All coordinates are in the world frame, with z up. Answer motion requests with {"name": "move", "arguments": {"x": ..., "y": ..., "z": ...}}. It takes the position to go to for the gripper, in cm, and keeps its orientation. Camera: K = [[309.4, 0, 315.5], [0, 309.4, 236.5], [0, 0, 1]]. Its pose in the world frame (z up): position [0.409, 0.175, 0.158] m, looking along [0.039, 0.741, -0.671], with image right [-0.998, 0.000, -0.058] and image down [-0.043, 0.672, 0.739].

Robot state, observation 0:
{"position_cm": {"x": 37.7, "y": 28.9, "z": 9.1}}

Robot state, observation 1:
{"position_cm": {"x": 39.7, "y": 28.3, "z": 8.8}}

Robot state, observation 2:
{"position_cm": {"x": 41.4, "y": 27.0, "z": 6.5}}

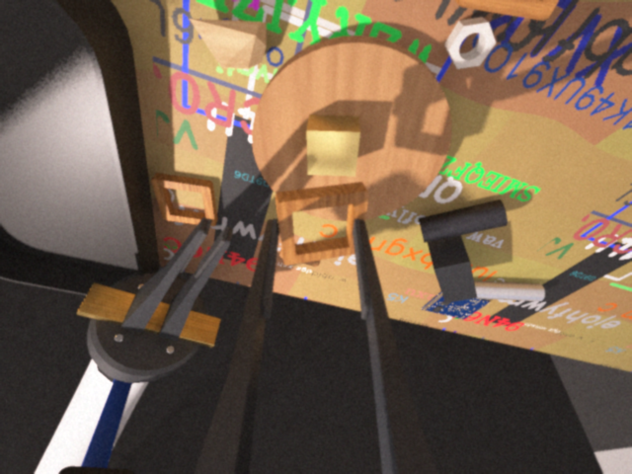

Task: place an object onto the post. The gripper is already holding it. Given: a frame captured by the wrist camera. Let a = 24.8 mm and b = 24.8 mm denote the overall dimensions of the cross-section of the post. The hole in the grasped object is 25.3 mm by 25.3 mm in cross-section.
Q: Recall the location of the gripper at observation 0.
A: {"x": 37.7, "y": 28.9, "z": 9.1}
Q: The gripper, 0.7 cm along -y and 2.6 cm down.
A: {"name": "move", "arguments": {"x": 41.4, "y": 26.3, "z": 3.9}}
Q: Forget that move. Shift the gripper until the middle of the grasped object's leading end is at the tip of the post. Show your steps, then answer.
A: Now at {"x": 41.4, "y": 27.0, "z": 6.5}
Move by {"x": -0.4, "y": -1.1, "z": -3.5}
x: 41.4 - 0.4 = 41.0
y: 27.0 - 1.1 = 25.9
z: 6.5 - 3.5 = 3.0
Final answer: {"name": "move", "arguments": {"x": 41.0, "y": 25.9, "z": 3.0}}
